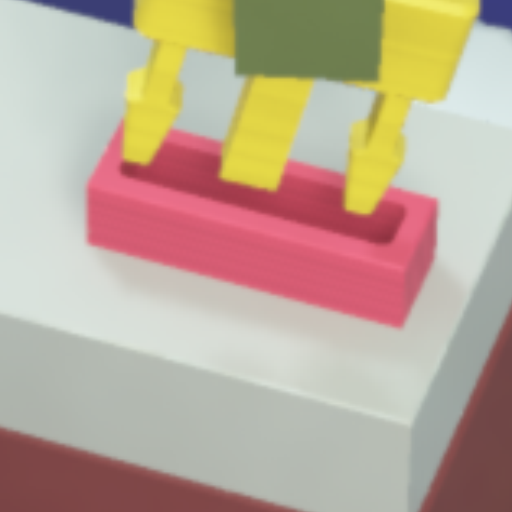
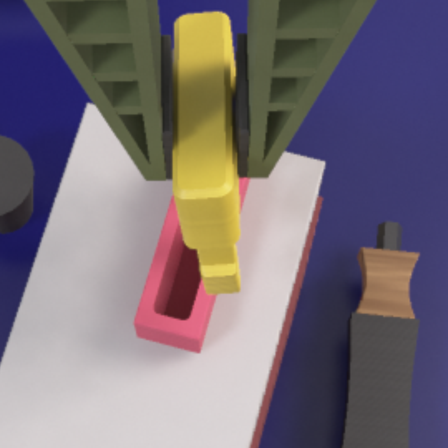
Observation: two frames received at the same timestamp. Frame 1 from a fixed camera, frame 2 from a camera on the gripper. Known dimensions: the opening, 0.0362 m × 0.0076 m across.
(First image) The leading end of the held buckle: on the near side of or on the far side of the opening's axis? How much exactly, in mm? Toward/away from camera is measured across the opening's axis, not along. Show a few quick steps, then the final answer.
The first image: lower end at (248, 170), opening at (262, 190)
The second image: lower end at (222, 223), opening at (194, 233)
Let g be the gap along the axis, d the offset away from the first image's camera, and s the offset to the right in the first image
s ≈ -1.8 mm
In the first image it looks 2.4 mm out along the axis: 0.7 g + 0.72 d = 2.4
In the second image it looks 5.3 mm across the axis (right is positive): -1.0 d - 0.01 s = 5.3
Solving: g = 8.9 mm, d = -5.3 mm
Answer: Near side, 5.3 mm

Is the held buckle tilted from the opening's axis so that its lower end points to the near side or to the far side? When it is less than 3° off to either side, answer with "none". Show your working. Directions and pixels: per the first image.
Lower end at (248, 170)
10 mm back along its center line: (269, 110)
If it were straight, that would be at (249, 112)
The difference has a component of 4.9 px to the far side
At about 5.8 px/mm, that's 4.9 / 5.8 = 0.8 mm
Its top leans asin(0.8 / 10) = 5° that way, so its lower end points to the near side
Answer: Near side

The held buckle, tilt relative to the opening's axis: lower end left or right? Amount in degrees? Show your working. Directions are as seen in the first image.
Lower end at (248, 170)
10 mm back along its center line: (269, 110)
If it were straight, that would be at (249, 112)
The difference has a component of 19.8 px right
At about 8.25 px/mm, that's 19.8 / 8.25 = 2.4 mm
Its top leans asin(2.4 / 10) = 14° that way, so its lower end points left
Answer: Left, 14°

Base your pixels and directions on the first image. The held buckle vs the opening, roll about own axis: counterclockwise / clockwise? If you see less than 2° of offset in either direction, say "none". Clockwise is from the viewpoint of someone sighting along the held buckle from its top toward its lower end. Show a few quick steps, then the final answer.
Across its lower end, its midline runs from (123, 141) to (372, 198)
Matched to the opening, that would run from (130, 119) to (366, 221)
So it's rolled about 17° counterclockwise
Answer: Counterclockwise
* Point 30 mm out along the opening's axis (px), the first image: (266, 17)
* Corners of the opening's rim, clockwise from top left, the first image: (137, 133), (410, 206), (390, 247), (115, 174)
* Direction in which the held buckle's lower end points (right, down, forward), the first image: [-0.27, 0.77, 0.57]
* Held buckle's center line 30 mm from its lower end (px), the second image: (205, 118)
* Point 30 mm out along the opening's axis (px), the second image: (191, 169)
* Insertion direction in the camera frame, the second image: [0.02, 0.25, 0.97]
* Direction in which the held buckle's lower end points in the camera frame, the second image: [0.11, 0.46, 0.88]
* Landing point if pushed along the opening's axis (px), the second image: (222, 240)
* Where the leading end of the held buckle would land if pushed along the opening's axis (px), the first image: (247, 220)

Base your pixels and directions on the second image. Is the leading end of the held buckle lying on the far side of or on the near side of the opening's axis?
Near side
